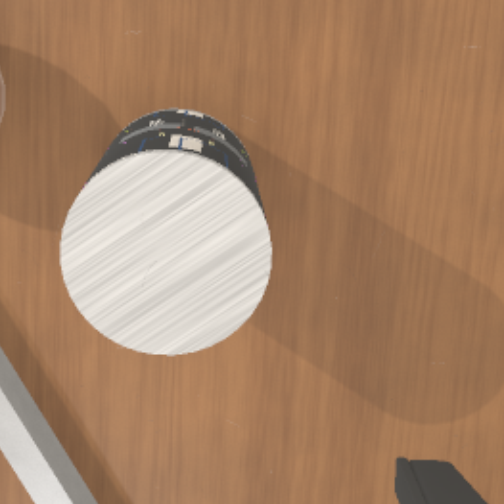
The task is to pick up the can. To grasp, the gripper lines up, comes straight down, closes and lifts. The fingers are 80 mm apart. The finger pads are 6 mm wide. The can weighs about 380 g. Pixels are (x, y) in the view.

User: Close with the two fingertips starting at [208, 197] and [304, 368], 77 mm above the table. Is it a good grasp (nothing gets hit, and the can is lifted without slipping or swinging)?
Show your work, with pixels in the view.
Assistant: Way in: a finger hits the can at [200, 219].
Answer: No.
